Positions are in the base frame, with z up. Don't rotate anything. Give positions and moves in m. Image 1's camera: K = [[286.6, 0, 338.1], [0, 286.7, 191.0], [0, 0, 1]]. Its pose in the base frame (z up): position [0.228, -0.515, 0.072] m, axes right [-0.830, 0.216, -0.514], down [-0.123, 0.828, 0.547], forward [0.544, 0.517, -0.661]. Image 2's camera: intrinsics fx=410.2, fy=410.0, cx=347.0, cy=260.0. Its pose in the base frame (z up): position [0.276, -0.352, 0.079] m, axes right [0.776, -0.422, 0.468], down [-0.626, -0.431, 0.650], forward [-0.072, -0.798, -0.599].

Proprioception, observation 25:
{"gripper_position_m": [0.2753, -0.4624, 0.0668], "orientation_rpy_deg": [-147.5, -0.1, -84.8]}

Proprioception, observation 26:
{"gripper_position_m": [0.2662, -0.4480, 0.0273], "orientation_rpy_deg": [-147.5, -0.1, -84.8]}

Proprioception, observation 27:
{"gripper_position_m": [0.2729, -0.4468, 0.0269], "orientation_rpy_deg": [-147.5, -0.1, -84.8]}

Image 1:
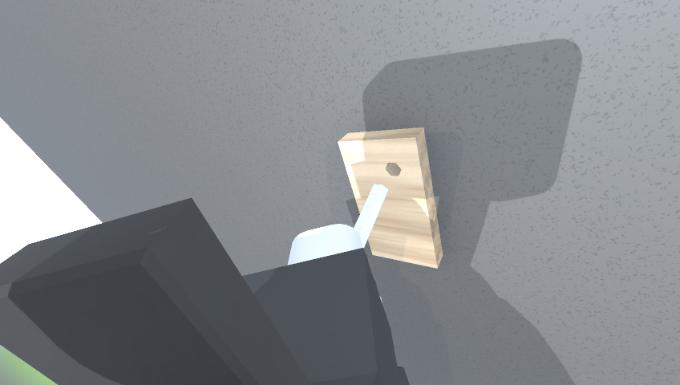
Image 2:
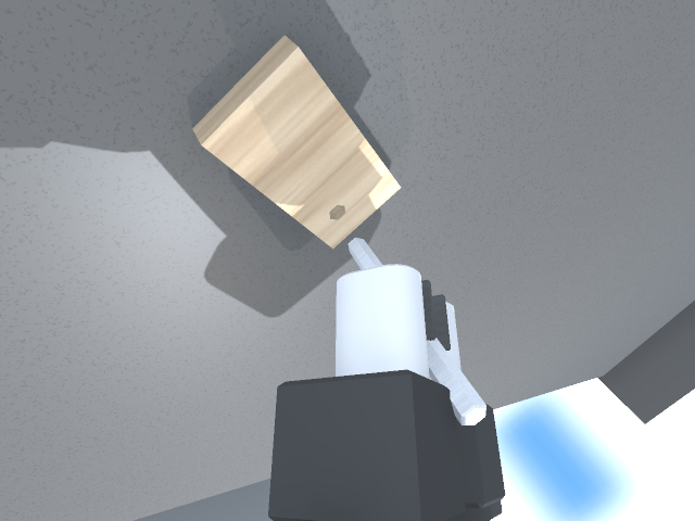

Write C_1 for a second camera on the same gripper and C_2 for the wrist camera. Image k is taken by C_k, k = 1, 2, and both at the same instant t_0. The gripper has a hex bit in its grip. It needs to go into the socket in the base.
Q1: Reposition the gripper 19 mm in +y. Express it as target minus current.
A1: [0.0000, 0.0190, 0.0000]
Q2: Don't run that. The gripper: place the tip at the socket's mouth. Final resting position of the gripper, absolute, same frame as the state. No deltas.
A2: [0.2747, -0.4457, 0.0114]
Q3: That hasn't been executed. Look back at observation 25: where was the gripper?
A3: [0.2753, -0.4624, 0.0668]
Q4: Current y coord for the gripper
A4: -0.4468
